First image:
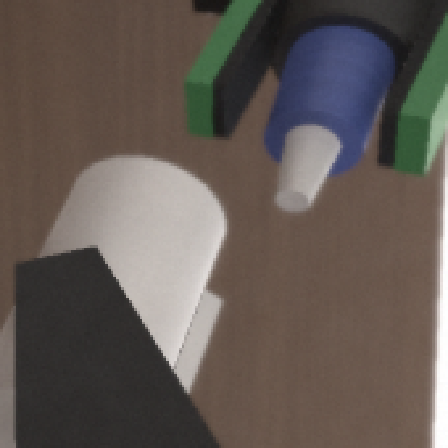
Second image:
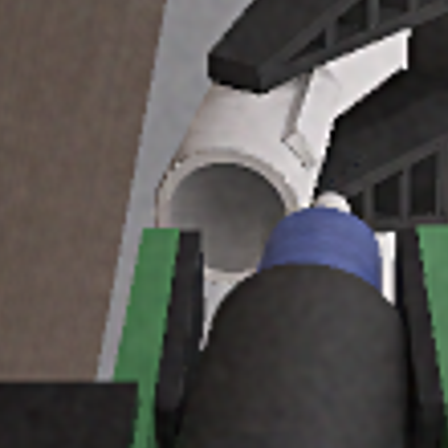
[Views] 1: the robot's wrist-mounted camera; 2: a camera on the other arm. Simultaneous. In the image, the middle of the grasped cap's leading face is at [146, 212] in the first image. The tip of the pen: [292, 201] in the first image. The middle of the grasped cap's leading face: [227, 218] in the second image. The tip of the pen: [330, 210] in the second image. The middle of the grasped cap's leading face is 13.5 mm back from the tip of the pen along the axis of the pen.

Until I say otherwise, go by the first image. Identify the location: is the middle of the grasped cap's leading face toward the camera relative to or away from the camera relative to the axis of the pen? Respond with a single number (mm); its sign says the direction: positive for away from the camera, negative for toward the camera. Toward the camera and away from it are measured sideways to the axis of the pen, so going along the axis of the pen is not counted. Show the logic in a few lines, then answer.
The first image: leading end at [146, 212], pen at [292, 201]
The second image: leading end at [227, 218], pen at [330, 210]
Let g be the gap along the axis, d the offset away from the first image's camera, and s the offset to the right in the first image
s ≈ -15.5 mm
In the first image it looks 5.9 mm out along the axis: 0.74 g + 0.67 d + 0.04 s = 5.9
In the second image it looks -12.3 mm across the axis (right is positive): -0.39 d + 0.92 s = -12.3
Solving: g = 13.4 mm, d = -5.0 mm
Answer: -5.0
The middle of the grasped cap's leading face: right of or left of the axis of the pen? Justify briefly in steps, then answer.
Leading end at [146, 212], pen at [292, 201]
Gap along the axis ≈ 13.5 mm
Pushed straight on, it lands at [178, 137]
Its miss has a component of 129.3 px left
Scale that way ≈ 8.32 px/mm
Offset = 129.3 / 8.32 = 15.5 mm
Answer: left
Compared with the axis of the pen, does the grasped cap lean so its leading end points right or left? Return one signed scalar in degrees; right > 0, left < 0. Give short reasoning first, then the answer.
Leading end at [146, 212]
10 mm back along its center line: [121, 268]
If it were straight, that would be at [120, 271]
The difference has a component of 0.1 px left
At about 8.75 px/mm, that's 0.1 / 8.75 = 0.0 mm
Its rear end leans asin(0.0 / 10) = 0° that way
Answer: 0
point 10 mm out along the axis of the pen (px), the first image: [272, 258]
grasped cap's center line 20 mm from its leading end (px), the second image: [251, 156]
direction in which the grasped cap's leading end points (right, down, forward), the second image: [-0.12, 0.46, -0.88]
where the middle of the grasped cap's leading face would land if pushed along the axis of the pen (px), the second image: [210, 274]
